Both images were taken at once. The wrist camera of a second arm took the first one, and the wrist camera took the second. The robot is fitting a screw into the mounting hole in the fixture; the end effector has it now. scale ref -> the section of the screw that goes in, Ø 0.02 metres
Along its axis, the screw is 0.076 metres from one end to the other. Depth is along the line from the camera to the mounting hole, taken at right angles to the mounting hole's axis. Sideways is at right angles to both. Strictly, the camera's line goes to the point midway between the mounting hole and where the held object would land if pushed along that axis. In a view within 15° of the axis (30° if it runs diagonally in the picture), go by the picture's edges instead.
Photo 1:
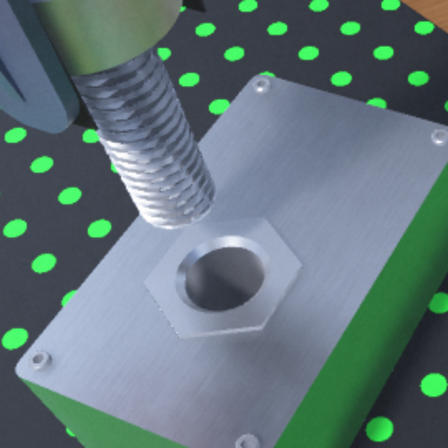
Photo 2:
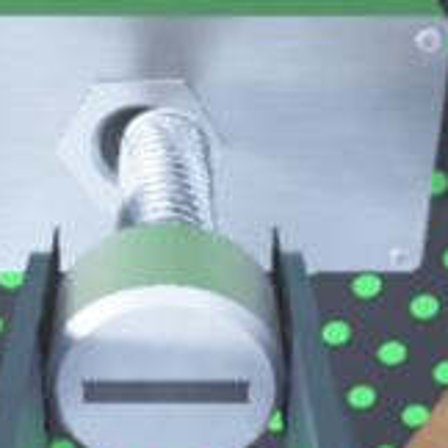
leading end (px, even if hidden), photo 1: (178, 201)
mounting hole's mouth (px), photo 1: (222, 273)
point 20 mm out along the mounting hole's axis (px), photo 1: (200, 225)
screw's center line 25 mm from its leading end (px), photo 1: (144, 129)
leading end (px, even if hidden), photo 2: (165, 145)
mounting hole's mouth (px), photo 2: (141, 149)
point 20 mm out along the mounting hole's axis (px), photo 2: (139, 194)
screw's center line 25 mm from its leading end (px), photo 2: (165, 208)
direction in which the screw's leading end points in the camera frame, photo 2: [0.00, -0.45, 0.89]
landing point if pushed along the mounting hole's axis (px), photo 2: (165, 108)
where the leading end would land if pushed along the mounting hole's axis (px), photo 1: (199, 244)

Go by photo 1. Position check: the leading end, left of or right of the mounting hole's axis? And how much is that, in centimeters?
0.2 cm left

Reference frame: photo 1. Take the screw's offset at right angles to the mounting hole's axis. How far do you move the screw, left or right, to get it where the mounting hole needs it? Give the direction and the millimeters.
2 mm right

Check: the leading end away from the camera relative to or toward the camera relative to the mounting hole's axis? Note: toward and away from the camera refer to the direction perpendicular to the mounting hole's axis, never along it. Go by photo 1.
away
